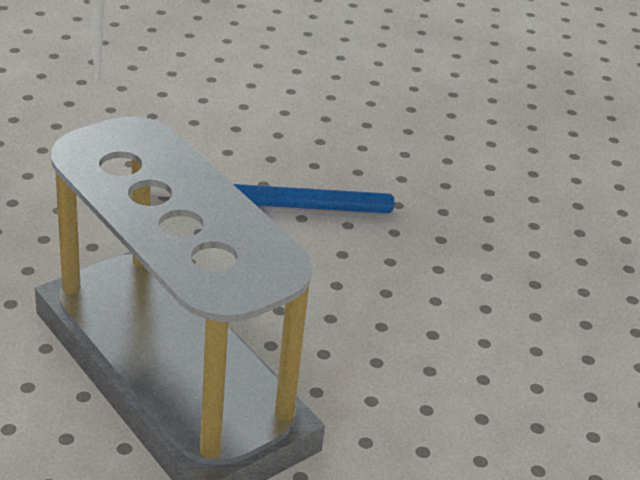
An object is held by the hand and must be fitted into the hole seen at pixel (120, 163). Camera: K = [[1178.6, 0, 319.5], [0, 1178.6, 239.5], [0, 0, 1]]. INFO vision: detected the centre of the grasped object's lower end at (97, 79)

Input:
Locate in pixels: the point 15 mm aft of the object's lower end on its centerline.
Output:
(97, 20)
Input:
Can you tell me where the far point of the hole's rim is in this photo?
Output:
(120, 151)
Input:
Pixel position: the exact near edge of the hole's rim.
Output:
(121, 176)
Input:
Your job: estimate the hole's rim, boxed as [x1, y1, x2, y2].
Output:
[99, 151, 142, 176]
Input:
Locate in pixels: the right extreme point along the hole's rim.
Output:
(142, 163)
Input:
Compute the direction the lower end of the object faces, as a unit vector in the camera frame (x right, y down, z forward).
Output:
[-0.11, 0.79, 0.60]
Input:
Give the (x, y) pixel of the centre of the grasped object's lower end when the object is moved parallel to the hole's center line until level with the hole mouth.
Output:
(100, 169)
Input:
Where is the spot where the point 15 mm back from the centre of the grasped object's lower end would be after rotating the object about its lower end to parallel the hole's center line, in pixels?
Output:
(95, 21)
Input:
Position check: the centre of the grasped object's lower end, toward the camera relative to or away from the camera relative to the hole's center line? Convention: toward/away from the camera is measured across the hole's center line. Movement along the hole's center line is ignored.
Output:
Toward
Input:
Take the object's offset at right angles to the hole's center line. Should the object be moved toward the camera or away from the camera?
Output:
away from the camera
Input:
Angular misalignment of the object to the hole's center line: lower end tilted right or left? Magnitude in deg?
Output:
Left, 1°
